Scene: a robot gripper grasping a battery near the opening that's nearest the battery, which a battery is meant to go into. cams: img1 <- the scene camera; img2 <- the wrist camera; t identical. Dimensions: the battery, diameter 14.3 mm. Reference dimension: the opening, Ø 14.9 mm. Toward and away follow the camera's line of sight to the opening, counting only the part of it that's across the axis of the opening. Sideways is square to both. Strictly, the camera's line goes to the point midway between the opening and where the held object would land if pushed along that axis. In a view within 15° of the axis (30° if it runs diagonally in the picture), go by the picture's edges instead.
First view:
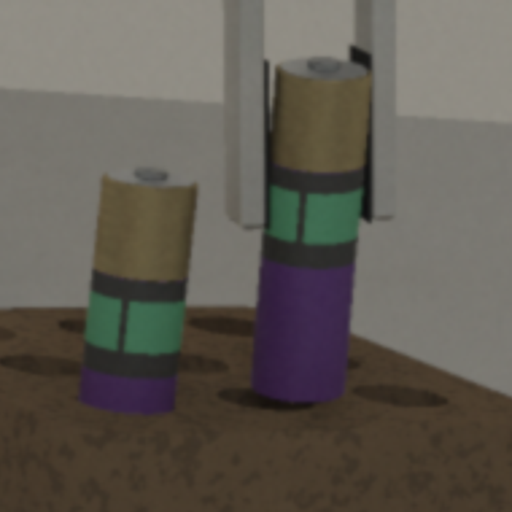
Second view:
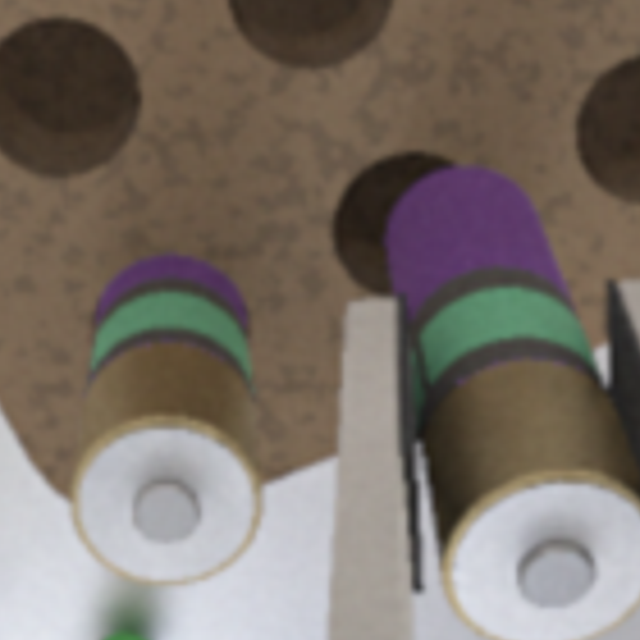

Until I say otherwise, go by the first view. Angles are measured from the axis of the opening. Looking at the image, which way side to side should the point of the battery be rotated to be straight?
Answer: Left
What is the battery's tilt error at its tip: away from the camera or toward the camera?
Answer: The tip is off by 6° away from the camera.
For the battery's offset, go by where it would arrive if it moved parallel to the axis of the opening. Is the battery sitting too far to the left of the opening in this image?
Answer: No
